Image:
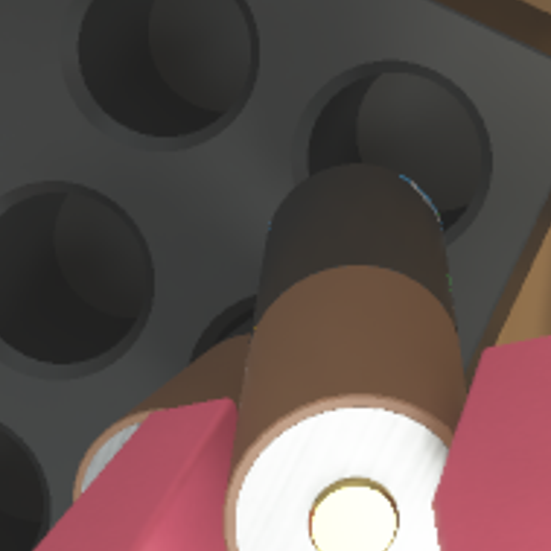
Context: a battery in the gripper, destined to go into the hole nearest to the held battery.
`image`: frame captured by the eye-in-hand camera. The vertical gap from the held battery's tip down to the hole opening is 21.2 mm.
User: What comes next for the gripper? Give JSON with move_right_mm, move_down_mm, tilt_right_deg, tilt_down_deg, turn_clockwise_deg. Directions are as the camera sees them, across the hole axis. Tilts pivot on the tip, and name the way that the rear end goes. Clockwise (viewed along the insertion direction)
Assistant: {"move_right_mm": -1.0, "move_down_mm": -5.8, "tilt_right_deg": -14, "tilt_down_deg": -6, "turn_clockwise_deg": 0}

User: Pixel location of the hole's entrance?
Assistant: (391, 161)

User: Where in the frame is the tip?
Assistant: (355, 247)

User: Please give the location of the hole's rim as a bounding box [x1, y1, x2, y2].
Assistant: [303, 73, 479, 248]

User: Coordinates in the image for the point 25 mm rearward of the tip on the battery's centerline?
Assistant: (355, 328)

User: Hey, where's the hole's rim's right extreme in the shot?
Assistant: (479, 162)

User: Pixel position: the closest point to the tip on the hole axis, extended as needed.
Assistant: (345, 192)

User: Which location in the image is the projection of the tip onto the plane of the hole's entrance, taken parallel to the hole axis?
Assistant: (400, 212)
